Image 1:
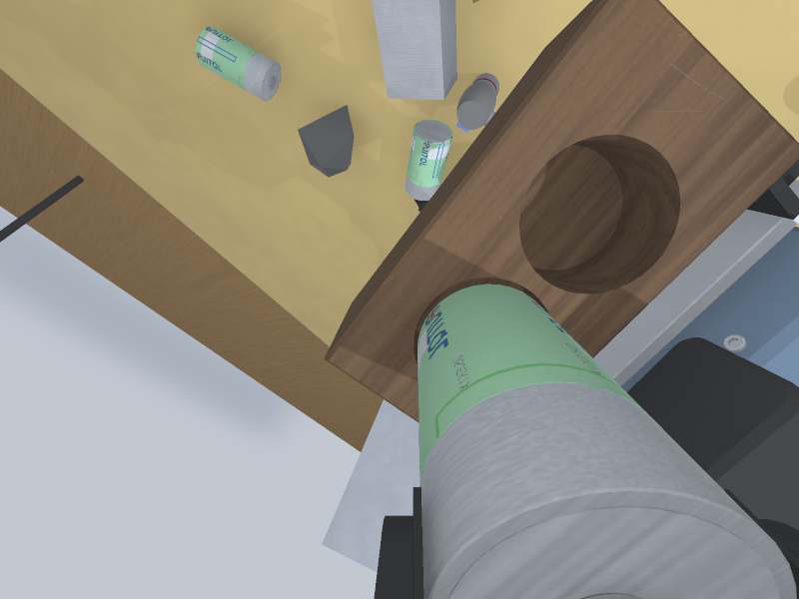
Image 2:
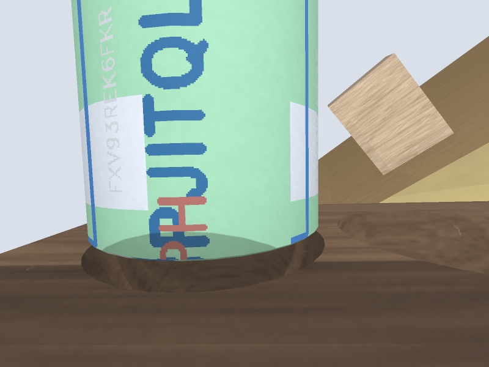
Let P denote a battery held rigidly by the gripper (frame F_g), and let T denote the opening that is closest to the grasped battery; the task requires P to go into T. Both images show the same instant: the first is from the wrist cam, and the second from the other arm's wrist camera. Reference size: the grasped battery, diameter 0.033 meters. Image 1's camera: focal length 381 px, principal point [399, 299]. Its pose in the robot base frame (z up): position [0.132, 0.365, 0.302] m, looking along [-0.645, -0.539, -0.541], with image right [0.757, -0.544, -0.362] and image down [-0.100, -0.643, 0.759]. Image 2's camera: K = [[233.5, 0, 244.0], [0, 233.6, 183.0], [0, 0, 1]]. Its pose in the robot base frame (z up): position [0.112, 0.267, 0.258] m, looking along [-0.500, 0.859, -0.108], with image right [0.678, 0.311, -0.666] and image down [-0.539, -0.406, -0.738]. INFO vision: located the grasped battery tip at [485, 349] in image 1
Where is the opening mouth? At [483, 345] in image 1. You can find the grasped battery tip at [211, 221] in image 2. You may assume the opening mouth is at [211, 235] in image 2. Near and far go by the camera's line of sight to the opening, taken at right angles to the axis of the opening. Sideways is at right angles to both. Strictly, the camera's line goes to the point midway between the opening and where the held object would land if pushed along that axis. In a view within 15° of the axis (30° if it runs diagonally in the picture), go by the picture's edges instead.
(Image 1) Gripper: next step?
It's lined up and straight, so guide it straight in.
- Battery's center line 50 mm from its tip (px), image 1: [560, 529]
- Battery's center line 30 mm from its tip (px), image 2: [204, 26]
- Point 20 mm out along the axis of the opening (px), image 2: [207, 108]
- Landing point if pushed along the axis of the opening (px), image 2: [211, 235]
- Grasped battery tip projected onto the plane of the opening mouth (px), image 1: [483, 345]
